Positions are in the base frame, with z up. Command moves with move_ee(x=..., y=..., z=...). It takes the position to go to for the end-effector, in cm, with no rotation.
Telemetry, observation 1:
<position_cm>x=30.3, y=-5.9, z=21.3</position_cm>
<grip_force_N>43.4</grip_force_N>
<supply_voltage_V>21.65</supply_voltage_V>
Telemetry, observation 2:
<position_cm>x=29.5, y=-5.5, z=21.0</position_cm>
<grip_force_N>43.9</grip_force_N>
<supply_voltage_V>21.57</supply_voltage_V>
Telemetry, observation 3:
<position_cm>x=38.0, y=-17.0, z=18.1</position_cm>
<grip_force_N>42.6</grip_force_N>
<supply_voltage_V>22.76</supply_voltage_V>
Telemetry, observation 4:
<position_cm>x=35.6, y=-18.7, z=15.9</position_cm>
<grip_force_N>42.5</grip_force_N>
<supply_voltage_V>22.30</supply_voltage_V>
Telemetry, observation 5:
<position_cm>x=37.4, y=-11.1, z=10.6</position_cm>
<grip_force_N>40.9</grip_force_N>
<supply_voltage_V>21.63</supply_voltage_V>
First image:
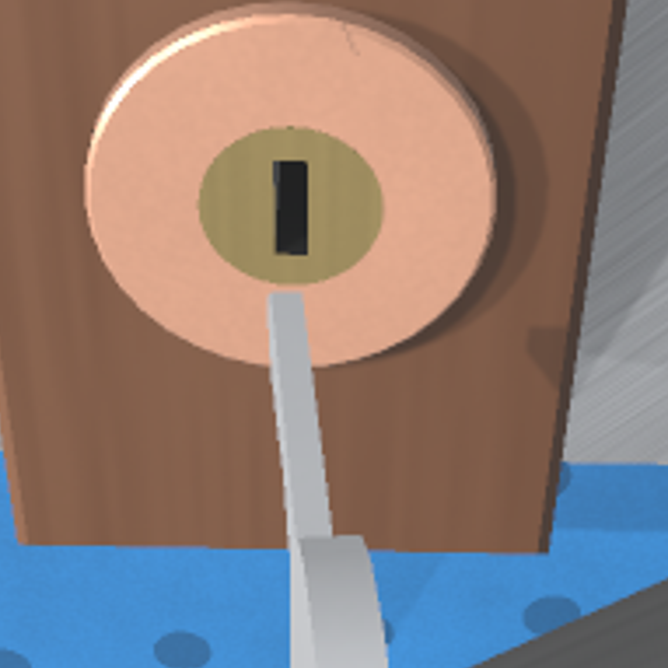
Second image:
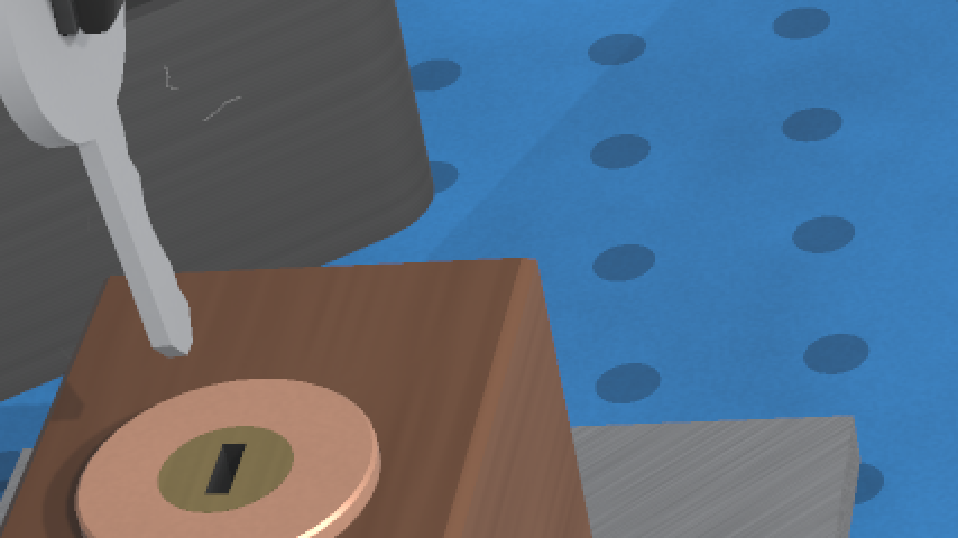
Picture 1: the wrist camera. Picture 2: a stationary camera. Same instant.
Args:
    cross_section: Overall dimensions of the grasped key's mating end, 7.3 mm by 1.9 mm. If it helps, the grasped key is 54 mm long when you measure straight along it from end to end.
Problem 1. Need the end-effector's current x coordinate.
37.4 cm
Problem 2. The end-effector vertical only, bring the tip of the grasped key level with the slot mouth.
move_ee(x=37.4, y=-11.1, z=8.9)
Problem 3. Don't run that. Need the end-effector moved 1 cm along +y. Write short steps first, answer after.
Now at x=37.4, y=-11.1, z=10.6
Move by x=0.0, y=1.0, z=0.0
x: 37.4 + 0.0 = 37.4
y: -11.1 + 1.0 = -10.1
z: 10.6 + 0.0 = 10.6
So: move_ee(x=37.4, y=-10.1, z=10.6)
